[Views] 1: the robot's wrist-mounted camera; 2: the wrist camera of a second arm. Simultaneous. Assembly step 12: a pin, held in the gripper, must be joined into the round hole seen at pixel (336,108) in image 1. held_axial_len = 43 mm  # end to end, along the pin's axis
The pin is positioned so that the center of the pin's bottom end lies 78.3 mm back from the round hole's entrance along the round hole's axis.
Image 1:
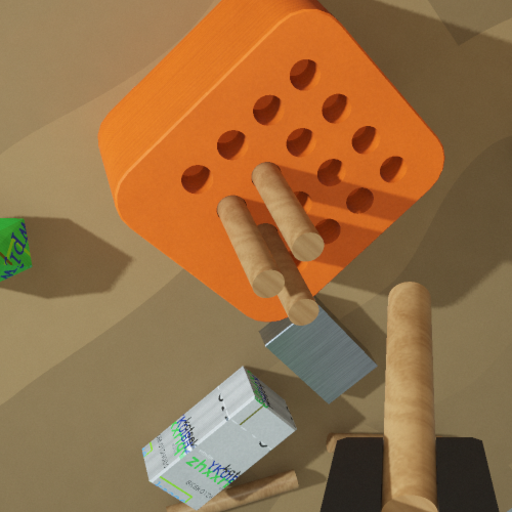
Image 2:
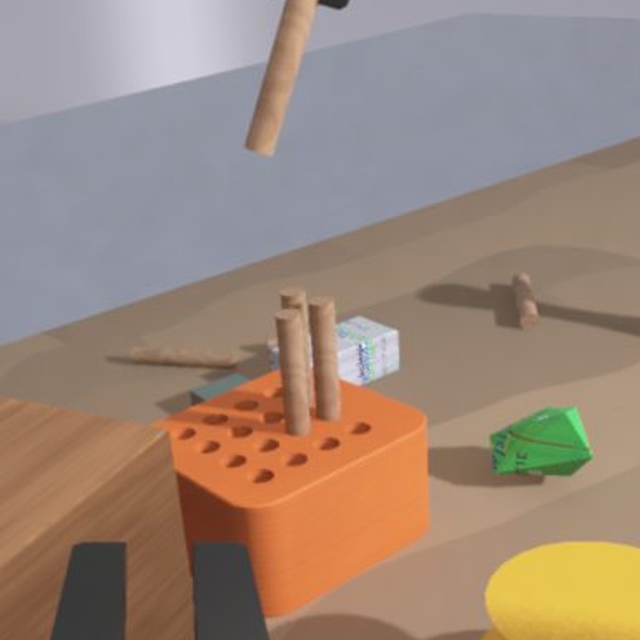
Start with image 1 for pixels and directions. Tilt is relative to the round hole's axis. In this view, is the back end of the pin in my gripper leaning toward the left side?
Yes
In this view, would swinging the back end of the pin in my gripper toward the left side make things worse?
Yes
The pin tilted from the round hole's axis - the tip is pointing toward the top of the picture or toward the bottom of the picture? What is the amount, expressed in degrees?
Up, 1.1°
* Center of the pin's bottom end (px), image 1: [409, 299]
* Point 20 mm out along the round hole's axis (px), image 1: [366, 144]
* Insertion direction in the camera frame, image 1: [-0.37, -0.55, 0.75]
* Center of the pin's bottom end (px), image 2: [258, 150]
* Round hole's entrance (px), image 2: [233, 461]
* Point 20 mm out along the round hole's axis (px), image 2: [224, 390]
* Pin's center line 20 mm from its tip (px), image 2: [285, 57]
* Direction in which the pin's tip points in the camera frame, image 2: [-0.24, 0.87, 0.43]
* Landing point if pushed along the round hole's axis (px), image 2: [286, 460]
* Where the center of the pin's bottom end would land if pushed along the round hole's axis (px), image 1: [276, 109]
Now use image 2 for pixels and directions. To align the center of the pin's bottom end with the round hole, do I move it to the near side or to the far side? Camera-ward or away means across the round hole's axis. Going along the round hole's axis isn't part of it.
Far side
